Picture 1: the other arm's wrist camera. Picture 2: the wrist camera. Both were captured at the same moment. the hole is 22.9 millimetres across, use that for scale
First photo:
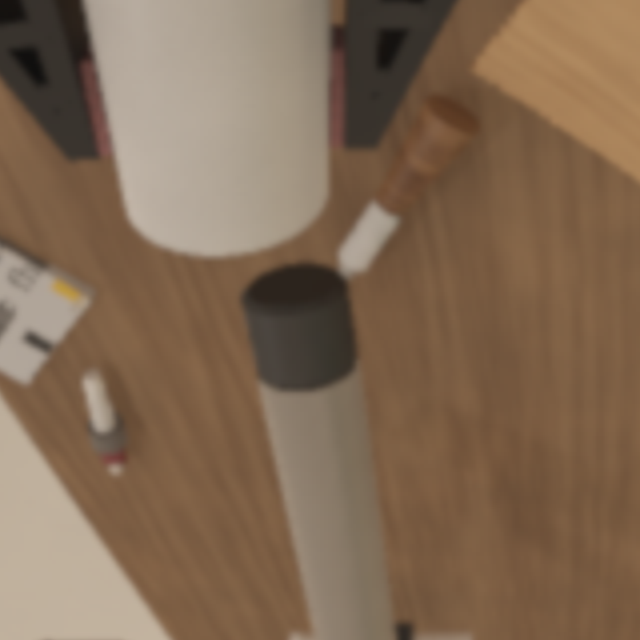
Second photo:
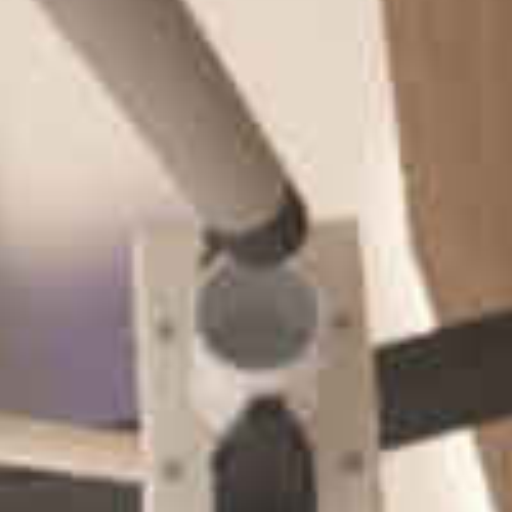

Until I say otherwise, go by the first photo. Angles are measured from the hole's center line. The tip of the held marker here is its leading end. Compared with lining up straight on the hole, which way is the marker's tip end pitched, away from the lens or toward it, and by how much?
Away from the lens, 18°
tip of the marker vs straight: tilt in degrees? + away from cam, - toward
+18°
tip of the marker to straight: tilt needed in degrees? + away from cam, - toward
-18°
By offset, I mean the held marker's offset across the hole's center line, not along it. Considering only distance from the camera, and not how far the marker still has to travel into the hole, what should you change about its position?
Move it closer to the camera
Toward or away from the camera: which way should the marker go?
Toward the camera
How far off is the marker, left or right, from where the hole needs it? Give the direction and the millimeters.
8 mm right
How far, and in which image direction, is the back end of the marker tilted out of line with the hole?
7° to the right
